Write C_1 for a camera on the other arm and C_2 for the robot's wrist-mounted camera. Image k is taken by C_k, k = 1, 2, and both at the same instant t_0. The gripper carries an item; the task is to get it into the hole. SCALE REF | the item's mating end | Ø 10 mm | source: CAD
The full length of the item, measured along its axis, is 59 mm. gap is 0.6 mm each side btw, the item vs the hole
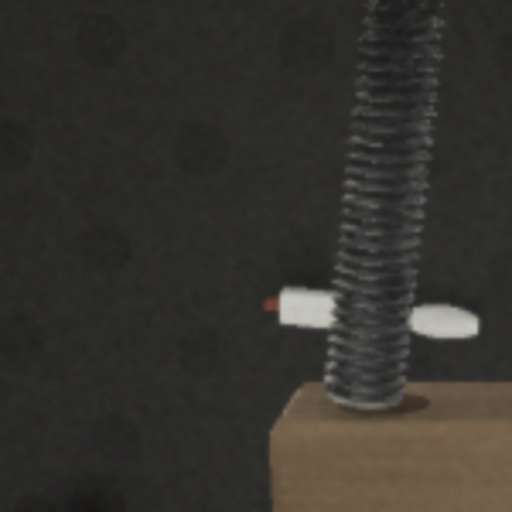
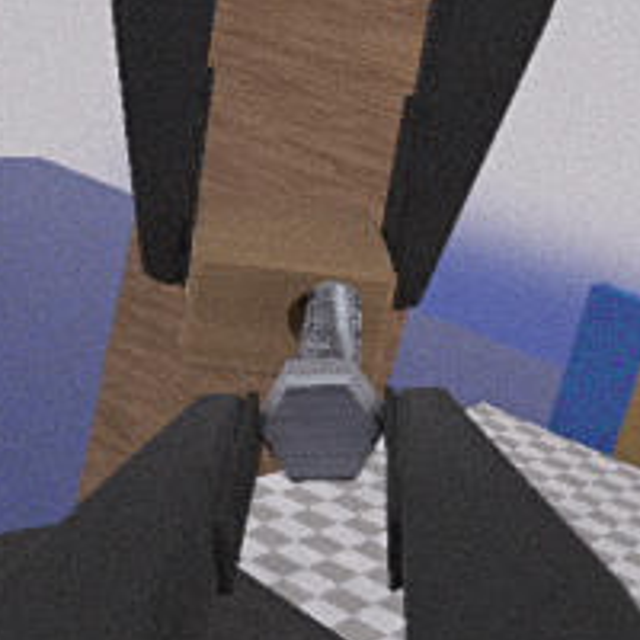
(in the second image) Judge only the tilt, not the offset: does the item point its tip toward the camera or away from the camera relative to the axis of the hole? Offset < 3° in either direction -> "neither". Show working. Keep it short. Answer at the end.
Tip at (334, 307)
50 mm back along its center line: (322, 409)
If it were straight, that would be at (362, 439)
The difference has a component of 36.0 px toward the camera
At about 6.23 px/mm, that's 36.0 / 6.23 = 5.8 mm
Its rear end leans asin(5.8 / 50) = 7° that way, so its tip points away from the camera
Final answer: away

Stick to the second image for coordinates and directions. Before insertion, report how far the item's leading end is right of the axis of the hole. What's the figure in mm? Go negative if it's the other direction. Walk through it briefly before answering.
Tip at (334, 307), hole at (318, 319)
Gap along the axis ≈ 1.7 mm
Pushed straight in, it lands at (333, 303)
Its miss has a component of 17.7 px right
Scale that way ≈ 5.57 px/mm
Offset = 17.7 / 5.57 = 3.2 mm
Final answer: 3.2

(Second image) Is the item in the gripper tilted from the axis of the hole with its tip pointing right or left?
right

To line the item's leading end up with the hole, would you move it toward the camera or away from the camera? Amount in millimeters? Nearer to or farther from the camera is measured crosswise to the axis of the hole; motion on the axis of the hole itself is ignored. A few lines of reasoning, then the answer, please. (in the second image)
The second image: tip at (334, 307), hole at (318, 319)
The first image: tip at (363, 396), hole at (385, 403)
Let g be the gap along the axis, d the offset away from the second image's camera, and s the offset to the right in the second image
s ≈ 3.2 mm
In the second image it looks -1.6 mm out along the axis: 0.39 g + 0.92 d - 0.02 s = -1.6
In the first image it looks 0.9 mm out along the axis: 0.97 g + 0.24 d - 0.06 s = 0.9
Solving: g = 1.7 mm, d = -2.4 mm
Final answer: away, 2.4 mm
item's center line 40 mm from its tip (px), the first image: (398, 63)
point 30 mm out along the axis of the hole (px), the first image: (380, 158)
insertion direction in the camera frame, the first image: [0.00, 0.97, 0.25]
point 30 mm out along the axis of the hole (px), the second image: (331, 392)
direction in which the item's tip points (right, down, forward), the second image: [-0.01, -0.27, 0.96]
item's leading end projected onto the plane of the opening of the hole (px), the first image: (364, 410)

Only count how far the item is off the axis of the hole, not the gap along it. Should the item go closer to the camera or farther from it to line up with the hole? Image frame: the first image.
Farther
